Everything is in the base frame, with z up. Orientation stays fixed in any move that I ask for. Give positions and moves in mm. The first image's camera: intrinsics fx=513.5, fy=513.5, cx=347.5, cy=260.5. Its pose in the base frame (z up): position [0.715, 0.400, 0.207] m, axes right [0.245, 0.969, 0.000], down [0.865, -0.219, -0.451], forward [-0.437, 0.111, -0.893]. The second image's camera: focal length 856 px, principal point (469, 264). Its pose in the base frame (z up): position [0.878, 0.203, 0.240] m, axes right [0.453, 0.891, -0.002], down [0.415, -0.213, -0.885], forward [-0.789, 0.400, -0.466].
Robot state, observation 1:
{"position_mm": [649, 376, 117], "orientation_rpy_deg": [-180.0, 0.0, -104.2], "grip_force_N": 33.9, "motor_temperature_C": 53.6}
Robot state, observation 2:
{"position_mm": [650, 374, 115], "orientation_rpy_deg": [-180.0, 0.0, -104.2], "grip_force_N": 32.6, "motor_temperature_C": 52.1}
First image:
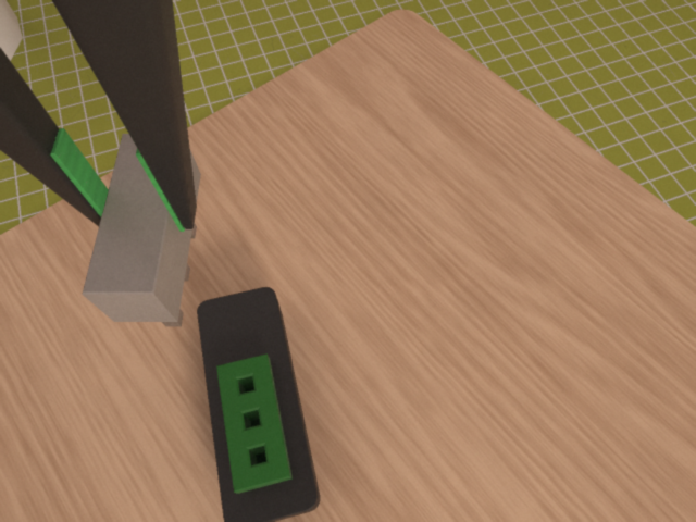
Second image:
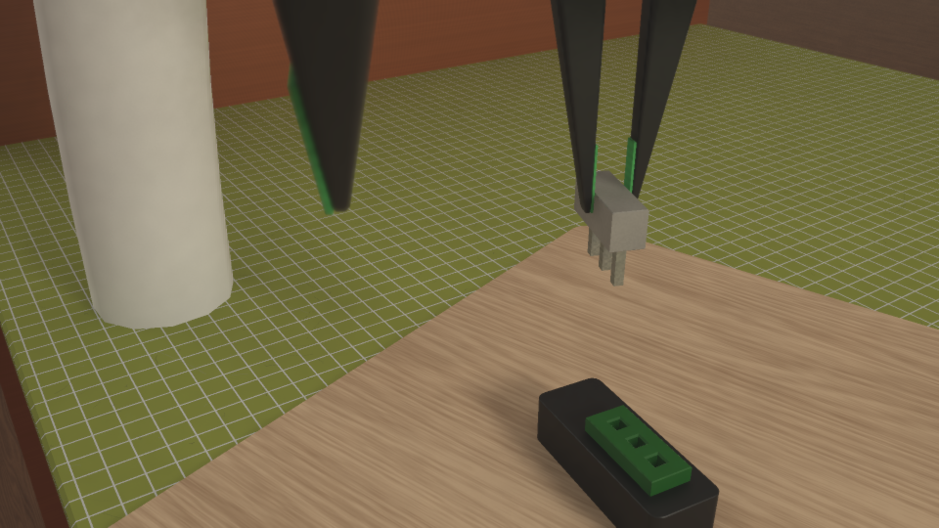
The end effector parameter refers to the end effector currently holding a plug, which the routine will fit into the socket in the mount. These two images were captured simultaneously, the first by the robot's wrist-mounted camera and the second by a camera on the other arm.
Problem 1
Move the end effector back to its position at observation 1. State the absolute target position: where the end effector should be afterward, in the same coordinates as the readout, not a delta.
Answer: [649, 376, 117]
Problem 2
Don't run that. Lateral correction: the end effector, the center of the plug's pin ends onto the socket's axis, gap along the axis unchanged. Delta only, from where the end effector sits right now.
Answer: [25, 3, 0]
